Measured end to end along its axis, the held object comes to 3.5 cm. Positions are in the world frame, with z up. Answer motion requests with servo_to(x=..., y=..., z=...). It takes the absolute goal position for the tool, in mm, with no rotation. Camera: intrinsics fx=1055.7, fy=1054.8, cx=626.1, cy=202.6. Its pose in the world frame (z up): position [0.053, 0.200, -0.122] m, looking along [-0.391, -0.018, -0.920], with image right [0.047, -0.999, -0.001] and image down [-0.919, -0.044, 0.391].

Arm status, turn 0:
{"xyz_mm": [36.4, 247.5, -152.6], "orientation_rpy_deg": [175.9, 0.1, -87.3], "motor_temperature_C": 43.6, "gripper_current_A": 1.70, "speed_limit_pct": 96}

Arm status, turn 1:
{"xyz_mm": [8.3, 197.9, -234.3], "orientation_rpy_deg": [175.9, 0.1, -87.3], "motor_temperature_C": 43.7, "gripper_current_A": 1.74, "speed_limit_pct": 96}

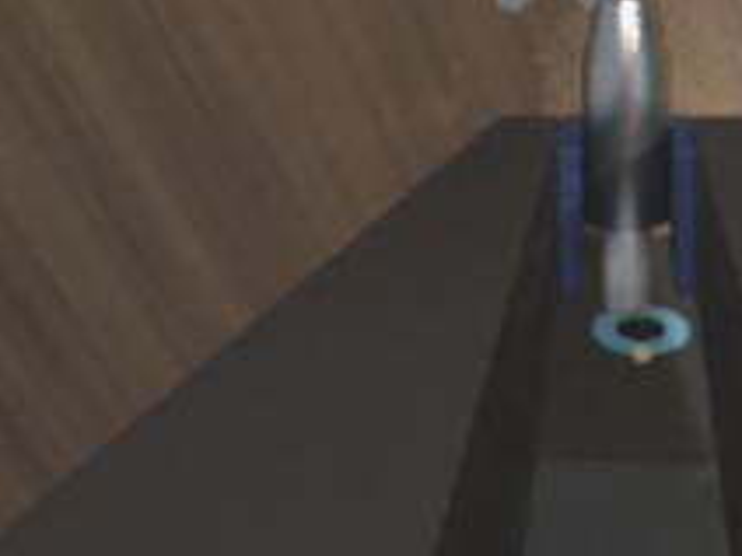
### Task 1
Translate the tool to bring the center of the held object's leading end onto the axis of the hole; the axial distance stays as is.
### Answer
servo_to(x=8.3, y=196.1, z=-236.3)

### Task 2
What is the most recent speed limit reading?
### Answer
96%

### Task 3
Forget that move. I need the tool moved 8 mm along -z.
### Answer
servo_to(x=8.3, y=197.9, z=-242.3)
